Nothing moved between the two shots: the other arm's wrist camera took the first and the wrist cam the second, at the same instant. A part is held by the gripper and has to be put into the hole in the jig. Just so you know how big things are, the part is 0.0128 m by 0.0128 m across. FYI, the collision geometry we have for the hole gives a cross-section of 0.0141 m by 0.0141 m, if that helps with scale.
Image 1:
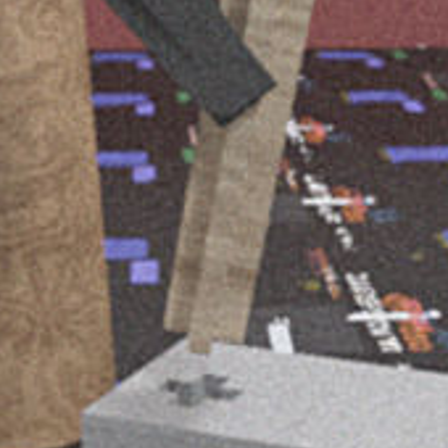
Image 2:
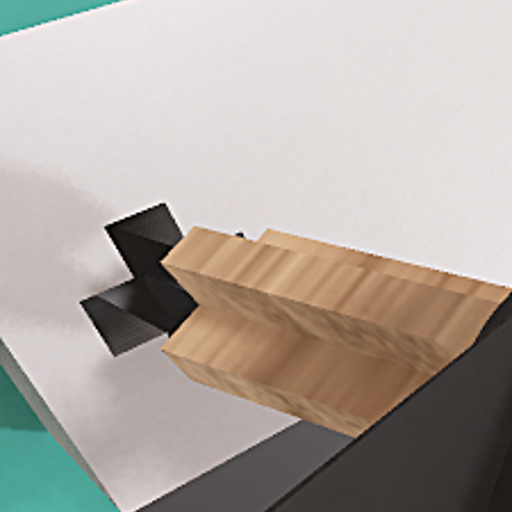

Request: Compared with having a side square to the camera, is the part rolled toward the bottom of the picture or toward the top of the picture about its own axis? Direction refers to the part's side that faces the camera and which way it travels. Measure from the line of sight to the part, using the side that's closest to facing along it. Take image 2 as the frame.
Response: up
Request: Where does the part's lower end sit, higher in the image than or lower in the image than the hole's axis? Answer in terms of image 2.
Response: higher
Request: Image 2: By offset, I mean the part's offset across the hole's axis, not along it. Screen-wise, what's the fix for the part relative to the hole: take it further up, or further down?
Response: Take it further down on the screen.
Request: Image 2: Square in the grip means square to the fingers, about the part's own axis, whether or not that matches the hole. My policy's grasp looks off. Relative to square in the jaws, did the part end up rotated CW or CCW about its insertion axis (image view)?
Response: CCW
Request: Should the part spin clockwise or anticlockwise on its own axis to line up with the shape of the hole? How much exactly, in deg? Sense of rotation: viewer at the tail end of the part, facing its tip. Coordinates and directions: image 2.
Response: clockwise, 18°
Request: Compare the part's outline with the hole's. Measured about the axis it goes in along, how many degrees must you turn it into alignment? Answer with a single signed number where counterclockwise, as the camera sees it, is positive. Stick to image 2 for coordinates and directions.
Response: -18 degrees
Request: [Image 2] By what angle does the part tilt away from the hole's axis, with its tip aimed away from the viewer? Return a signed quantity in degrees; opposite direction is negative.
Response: -20
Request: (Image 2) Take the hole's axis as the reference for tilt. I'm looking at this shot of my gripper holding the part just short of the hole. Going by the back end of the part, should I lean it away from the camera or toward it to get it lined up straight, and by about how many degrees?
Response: Toward the camera, 20°
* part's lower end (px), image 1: (203, 333)
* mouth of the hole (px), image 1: (199, 390)
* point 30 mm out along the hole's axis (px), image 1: (198, 213)
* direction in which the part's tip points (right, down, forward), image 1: [-0.21, 0.85, 0.48]
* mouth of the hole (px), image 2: (179, 292)
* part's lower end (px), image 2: (222, 301)
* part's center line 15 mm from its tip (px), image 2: (361, 342)
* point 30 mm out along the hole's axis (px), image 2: (316, 351)
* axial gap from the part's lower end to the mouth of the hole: 10 mm
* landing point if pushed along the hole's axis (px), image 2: (185, 286)
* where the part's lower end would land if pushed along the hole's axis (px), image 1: (204, 390)
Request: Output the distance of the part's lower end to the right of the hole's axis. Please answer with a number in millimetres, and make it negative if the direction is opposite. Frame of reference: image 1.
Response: 1
